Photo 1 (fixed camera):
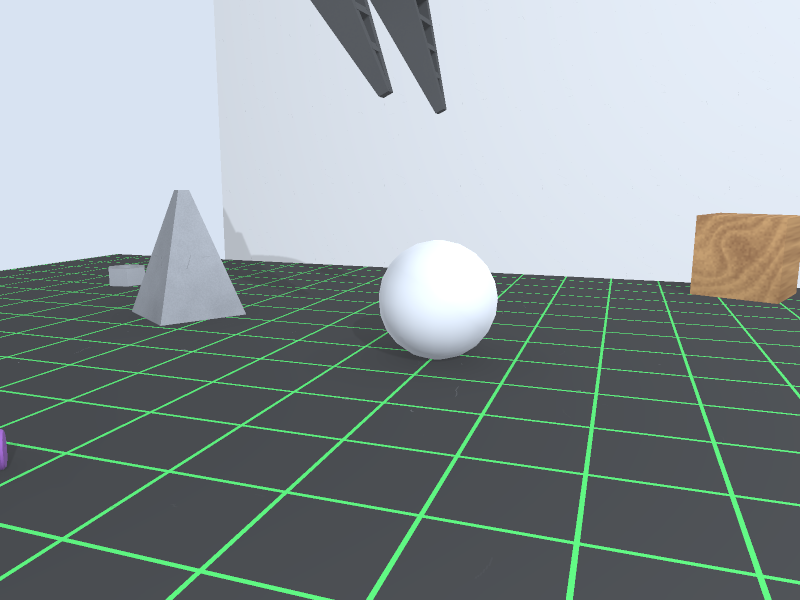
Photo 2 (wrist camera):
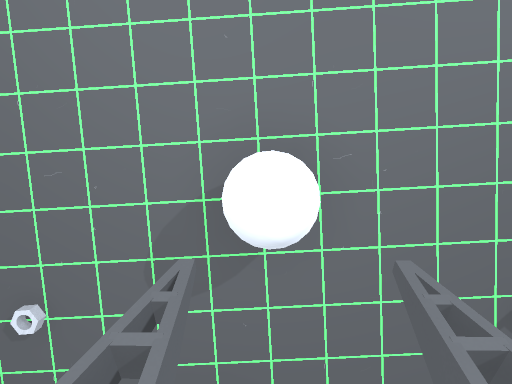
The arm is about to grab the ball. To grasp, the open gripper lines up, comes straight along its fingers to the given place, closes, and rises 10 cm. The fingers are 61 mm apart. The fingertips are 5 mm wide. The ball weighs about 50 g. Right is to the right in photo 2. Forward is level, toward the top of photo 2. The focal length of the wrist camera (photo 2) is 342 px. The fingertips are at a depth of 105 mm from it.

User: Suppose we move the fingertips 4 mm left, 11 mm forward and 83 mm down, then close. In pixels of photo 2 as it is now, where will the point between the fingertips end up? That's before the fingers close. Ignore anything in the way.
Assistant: (272, 196)

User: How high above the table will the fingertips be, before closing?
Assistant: 30 mm

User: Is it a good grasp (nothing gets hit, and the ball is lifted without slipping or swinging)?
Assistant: Yes.

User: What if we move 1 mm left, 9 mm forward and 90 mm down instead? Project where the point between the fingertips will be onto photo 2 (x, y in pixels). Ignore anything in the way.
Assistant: (277, 199)

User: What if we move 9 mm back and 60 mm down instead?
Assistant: (282, 244)

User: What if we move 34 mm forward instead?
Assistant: (295, 152)

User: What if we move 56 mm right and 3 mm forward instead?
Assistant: (477, 256)

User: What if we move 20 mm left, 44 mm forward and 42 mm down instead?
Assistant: (238, 129)

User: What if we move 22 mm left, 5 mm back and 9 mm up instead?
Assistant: (220, 289)

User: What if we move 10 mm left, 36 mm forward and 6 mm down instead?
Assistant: (261, 147)

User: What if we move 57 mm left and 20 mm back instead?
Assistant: (114, 324)
